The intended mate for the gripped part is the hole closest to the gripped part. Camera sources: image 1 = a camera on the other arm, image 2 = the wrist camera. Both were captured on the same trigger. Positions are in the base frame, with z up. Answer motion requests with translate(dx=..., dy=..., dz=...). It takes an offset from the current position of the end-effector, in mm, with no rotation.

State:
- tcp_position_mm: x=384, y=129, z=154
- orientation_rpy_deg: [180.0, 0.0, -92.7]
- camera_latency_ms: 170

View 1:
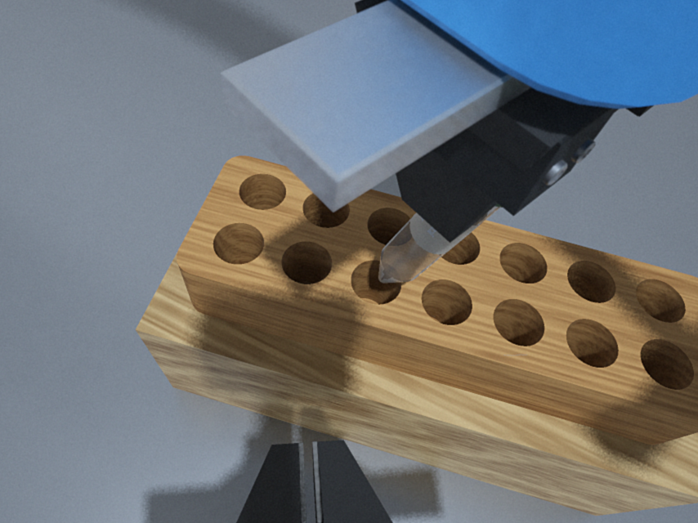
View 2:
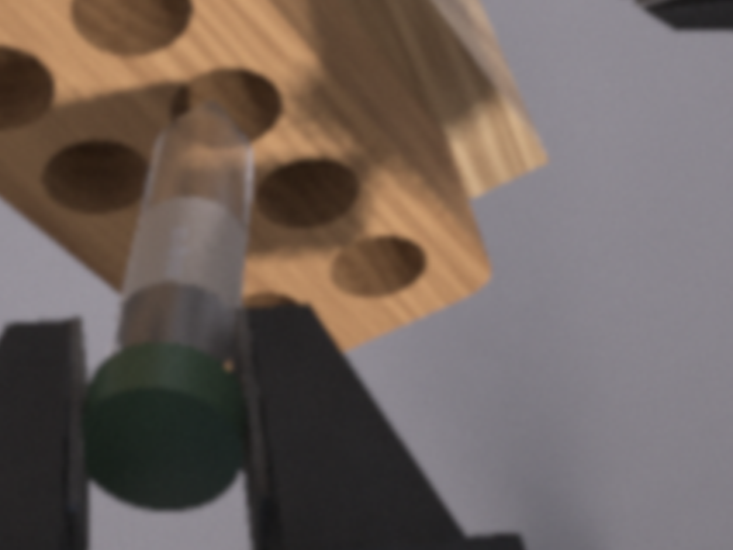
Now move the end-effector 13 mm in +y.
translate(dx=0, dy=13, dz=0)

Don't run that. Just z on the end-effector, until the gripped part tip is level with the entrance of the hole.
translate(dx=0, dy=0, dz=-1)
